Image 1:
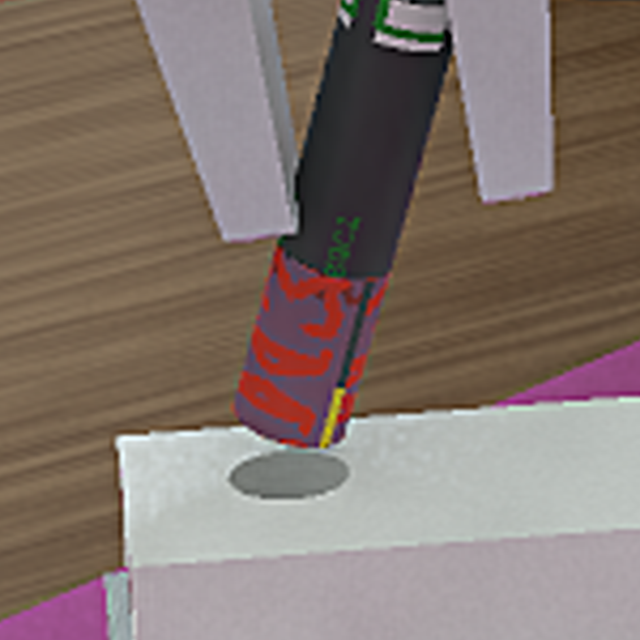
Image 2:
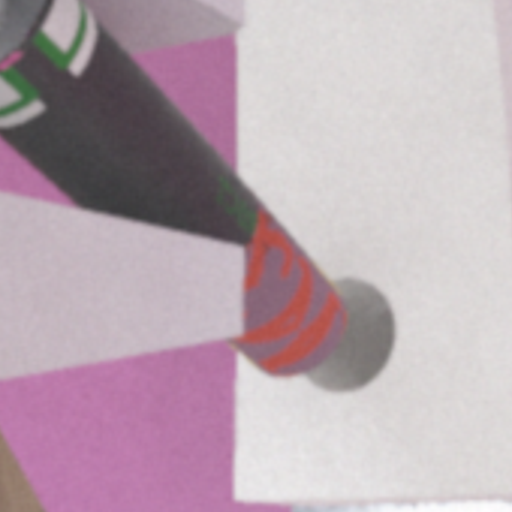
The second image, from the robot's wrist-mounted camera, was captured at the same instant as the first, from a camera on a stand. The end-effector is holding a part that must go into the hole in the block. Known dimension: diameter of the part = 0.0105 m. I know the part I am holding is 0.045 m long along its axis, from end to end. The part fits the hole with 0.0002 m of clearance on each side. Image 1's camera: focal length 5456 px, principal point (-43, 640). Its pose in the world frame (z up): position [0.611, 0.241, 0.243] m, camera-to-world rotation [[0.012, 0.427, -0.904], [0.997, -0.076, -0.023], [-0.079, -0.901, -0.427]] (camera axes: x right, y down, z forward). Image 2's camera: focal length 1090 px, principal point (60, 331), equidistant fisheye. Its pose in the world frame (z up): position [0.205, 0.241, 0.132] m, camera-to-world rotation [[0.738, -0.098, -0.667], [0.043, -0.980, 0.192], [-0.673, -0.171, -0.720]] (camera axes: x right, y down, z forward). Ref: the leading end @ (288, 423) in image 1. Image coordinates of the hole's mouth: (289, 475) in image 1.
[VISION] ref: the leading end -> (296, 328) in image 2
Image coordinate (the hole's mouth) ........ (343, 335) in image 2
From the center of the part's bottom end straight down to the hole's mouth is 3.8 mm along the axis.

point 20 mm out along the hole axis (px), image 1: (277, 269)
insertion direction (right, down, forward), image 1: [0.08, 0.90, 0.43]
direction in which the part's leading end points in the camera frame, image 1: [-0.21, 0.86, 0.46]
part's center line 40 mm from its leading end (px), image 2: (26, 58)
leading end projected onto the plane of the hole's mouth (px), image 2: (316, 335)
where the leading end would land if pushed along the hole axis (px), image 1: (290, 462)

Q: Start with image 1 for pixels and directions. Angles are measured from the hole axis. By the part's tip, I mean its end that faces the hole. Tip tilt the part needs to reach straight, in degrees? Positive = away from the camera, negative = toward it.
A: -2°

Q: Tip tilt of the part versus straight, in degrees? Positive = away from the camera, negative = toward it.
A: +2°

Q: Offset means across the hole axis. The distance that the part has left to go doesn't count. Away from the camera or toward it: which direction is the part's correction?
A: Toward the camera.
